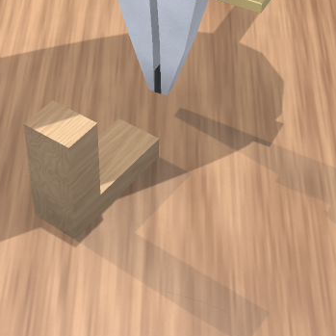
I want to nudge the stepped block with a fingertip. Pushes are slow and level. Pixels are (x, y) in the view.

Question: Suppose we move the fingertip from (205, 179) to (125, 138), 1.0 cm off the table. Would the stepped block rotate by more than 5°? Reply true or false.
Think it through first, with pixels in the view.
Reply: In the view, it goes mostly left.
The center of mass is at (81, 168). Projected to the push's height, it's at (82, 186).
The push's line passes above the center of mass.
Pushing left, above the center of mass, turns it counterclockwise.
Answer: true
